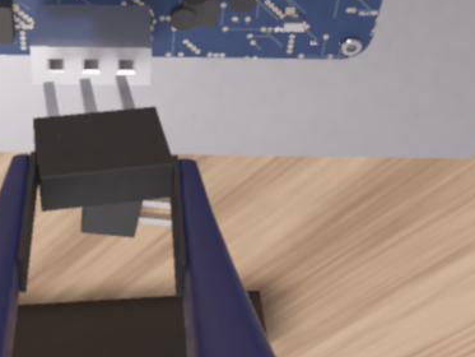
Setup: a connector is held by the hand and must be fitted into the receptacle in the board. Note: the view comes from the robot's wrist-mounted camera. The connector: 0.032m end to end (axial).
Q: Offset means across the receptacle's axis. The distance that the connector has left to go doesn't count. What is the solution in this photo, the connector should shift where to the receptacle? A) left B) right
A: B
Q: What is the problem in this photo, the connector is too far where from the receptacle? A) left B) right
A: A
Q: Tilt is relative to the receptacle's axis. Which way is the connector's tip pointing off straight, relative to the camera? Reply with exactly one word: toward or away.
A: away
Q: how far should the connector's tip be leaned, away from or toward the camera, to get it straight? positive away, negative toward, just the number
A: -4°
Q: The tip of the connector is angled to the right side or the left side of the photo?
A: It is angled to the left side.
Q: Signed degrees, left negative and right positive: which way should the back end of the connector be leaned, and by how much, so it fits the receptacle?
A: -10°
